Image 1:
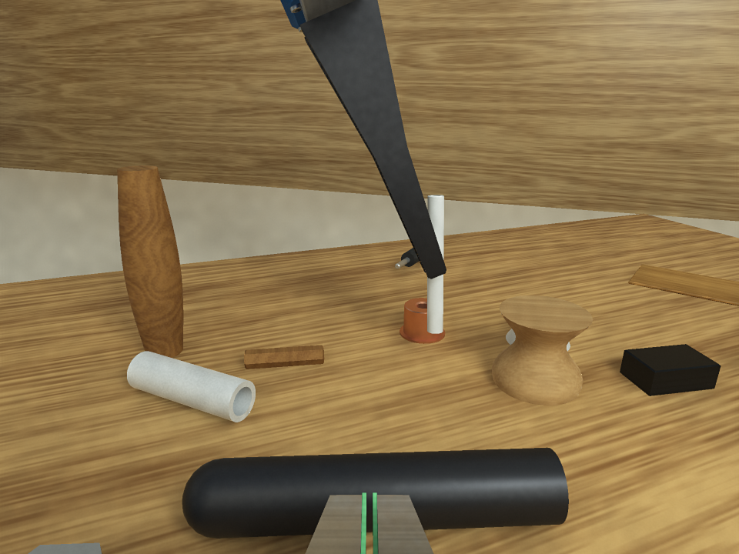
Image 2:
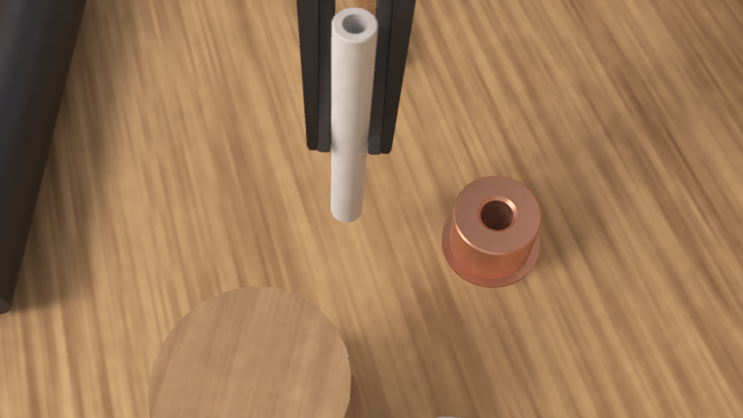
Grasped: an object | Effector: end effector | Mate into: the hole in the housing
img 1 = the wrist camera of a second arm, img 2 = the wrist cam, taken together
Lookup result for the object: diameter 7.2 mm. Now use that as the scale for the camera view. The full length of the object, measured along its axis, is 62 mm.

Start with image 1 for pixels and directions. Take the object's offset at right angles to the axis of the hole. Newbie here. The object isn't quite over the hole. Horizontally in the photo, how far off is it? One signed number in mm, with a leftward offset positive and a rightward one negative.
-6.3 mm

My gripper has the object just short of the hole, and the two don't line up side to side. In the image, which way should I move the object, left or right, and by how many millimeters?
Left, 6.3 mm

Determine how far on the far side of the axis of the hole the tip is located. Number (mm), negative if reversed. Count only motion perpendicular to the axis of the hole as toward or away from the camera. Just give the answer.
-34.0

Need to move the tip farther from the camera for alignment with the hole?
yes

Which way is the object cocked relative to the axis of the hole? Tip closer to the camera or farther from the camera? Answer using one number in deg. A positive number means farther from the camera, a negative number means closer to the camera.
-5

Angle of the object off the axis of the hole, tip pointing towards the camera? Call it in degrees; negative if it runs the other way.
+5

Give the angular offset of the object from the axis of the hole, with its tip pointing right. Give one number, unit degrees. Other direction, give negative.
+3
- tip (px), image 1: [435, 330]
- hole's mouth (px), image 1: [423, 305]
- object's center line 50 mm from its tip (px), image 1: [435, 222]
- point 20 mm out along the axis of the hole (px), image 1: [425, 269]
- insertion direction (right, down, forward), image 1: [-0.01, 0.94, 0.35]
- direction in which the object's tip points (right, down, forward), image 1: [0.03, 0.96, 0.26]
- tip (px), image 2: [346, 208]
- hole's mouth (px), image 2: [497, 213]
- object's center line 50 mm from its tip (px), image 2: [352, 71]
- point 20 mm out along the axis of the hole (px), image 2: [508, 171]
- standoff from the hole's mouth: 2.1 mm
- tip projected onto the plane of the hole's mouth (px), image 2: [347, 212]
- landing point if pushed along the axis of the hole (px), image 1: [434, 334]
